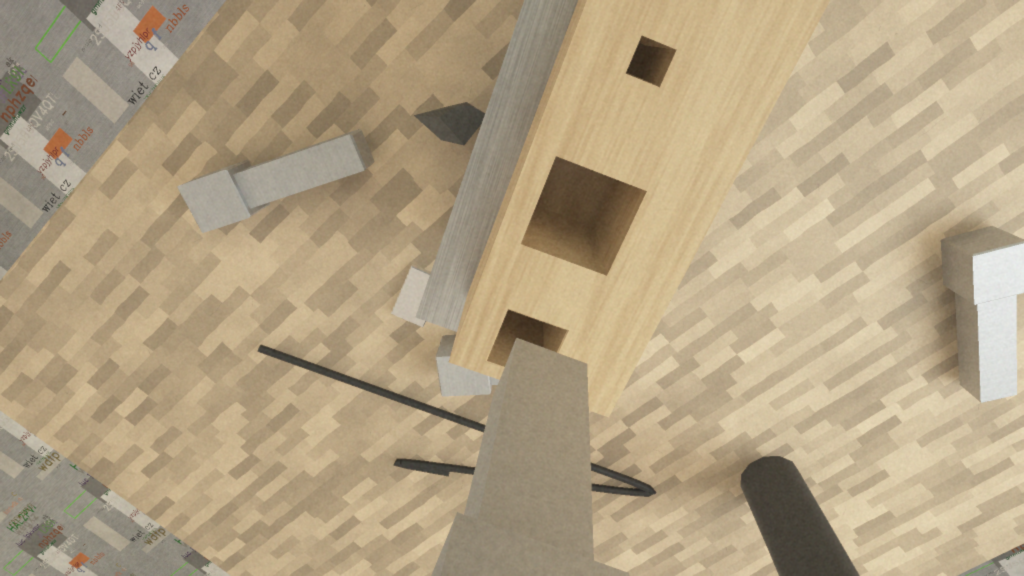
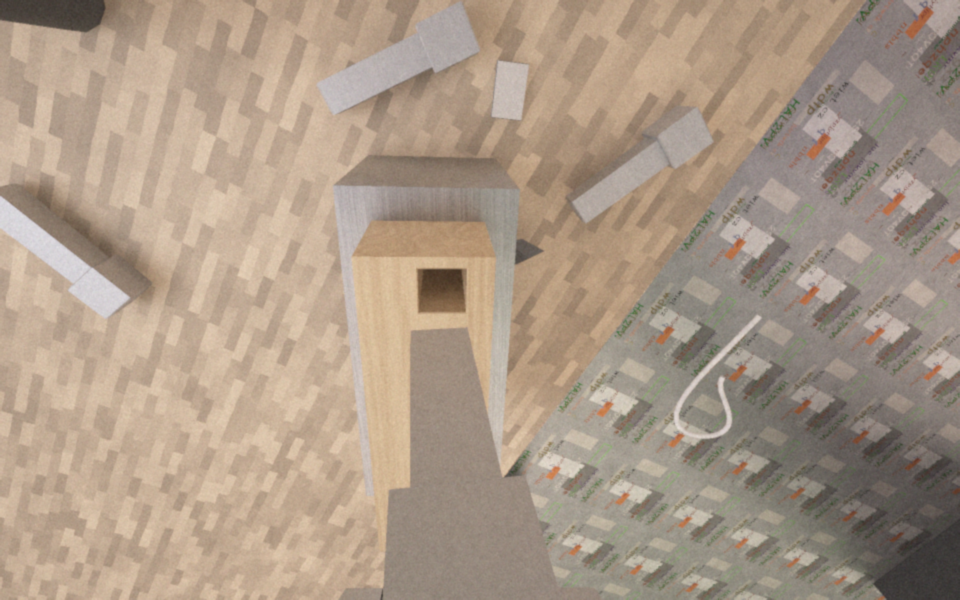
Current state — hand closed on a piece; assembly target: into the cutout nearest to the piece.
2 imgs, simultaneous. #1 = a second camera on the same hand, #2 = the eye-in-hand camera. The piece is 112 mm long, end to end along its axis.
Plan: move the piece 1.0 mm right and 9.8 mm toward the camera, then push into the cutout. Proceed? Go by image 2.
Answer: Not yet. Swing the piece's rear end 3.7 deg left, pivoting on its tip. Then make that move, and guide it straight in.
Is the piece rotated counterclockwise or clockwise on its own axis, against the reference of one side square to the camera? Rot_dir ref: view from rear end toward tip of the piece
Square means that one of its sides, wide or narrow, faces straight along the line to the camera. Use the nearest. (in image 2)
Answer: clockwise
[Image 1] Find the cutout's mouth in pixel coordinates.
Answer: (526, 346)
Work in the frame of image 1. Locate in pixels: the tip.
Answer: (539, 379)
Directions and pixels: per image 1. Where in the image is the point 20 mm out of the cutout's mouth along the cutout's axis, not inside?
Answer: (525, 375)
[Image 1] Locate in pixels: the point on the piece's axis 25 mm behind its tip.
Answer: (533, 427)
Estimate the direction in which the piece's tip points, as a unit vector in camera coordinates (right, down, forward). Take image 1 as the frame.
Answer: [0.10, -0.36, 0.93]
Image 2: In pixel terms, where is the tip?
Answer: (439, 351)
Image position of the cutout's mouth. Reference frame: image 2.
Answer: (442, 291)
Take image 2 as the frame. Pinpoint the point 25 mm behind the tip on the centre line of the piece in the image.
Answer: (443, 389)
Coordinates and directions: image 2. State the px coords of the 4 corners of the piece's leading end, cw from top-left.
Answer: (413, 331), (464, 328), (464, 370), (416, 373)
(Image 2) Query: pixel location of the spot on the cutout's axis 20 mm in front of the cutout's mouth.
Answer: (442, 310)
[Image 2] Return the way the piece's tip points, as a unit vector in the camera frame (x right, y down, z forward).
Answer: [-0.14, -0.43, 0.89]
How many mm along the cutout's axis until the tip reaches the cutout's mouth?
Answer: 36.2 mm
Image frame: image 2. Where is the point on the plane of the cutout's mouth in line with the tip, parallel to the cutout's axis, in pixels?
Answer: (440, 310)
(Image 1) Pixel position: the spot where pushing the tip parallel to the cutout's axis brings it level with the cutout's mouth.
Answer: (539, 324)
